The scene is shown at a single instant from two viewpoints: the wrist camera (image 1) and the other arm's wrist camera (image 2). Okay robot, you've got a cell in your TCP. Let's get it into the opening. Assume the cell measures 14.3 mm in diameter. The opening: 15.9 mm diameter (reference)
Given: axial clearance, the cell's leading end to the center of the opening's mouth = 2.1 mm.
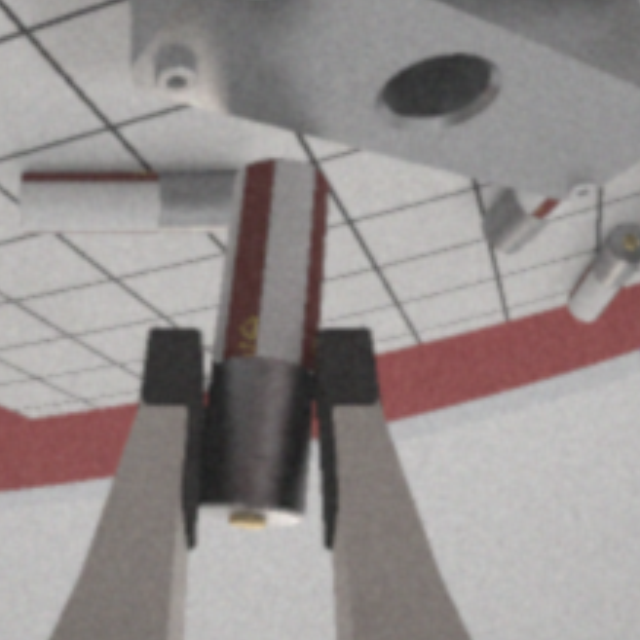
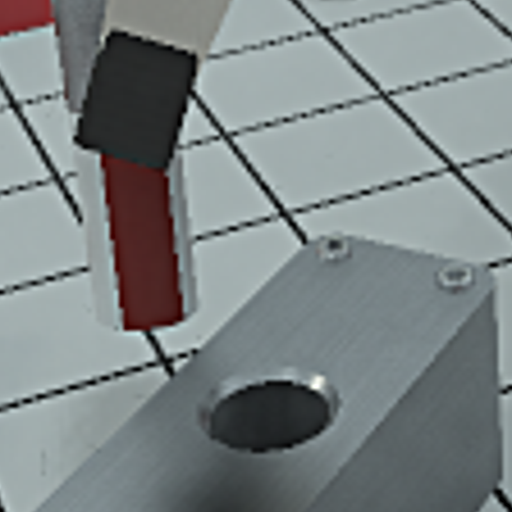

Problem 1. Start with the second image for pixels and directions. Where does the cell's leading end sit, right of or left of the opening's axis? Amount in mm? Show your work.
Leading end at (147, 313), opening at (268, 408)
Gap along the axis ≈ 2.1 mm
Pushed straight in, it lands at (149, 325)
Its miss has a component of 104.4 px left
Scale that way ≈ 7.43 px/mm
Offset = 104.4 / 7.43 = 14.1 mm
Answer: Left, 14.1 mm

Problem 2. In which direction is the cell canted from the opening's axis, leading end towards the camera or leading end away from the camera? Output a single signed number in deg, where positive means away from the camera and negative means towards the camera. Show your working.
Leading end at (147, 313)
20 mm back along its center line: (130, 177)
If it were straight, that would be at (125, 190)
The difference has a component of 15.0 px away from the camera
At about 3.69 px/mm, that's 15.0 / 3.69 = 4.1 mm
Its tail end leans asin(4.1 / 20) = 12° that way, so its leading end points towards the camera
Answer: -12

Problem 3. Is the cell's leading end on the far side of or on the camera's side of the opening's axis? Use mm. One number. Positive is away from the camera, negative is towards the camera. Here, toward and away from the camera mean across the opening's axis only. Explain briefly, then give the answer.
The second image: leading end at (147, 313), opening at (268, 408)
The first image: leading end at (282, 182), opening at (439, 94)
Let g be the gap along the axis, d the offset away from the second image's camera, and s the offset to the right in the second image
s ≈ -14.0 mm
In the second image it looks 15.5 mm out along the axis: 0.8 g + 0.6 d + 0.02 s = 15.5
In the first image it looks -26.1 mm across the axis (right is positive): -0.97 d + 0.23 s = -26.1
Solving: g = 2.0 mm, d = 23.6 mm
Answer: 23.6

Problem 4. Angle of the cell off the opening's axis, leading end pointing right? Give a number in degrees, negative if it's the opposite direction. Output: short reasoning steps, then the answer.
Leading end at (147, 313)
20 mm back along its center line: (130, 177)
If it were straight, that would be at (125, 190)
The difference has a component of 6.5 px right
At about 7.56 px/mm, that's 6.5 / 7.56 = 0.9 mm
Its tail end leans asin(0.9 / 20) = 3° that way, so its leading end points left
Answer: -3
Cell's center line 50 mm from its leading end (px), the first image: (248, 516)
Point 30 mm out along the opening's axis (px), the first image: (491, 291)
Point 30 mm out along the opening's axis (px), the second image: (241, 213)
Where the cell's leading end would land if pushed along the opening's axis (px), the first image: (280, 170)

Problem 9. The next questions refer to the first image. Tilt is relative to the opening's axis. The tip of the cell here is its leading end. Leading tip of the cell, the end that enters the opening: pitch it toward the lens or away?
Toward the lens

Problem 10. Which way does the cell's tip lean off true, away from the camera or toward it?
Away
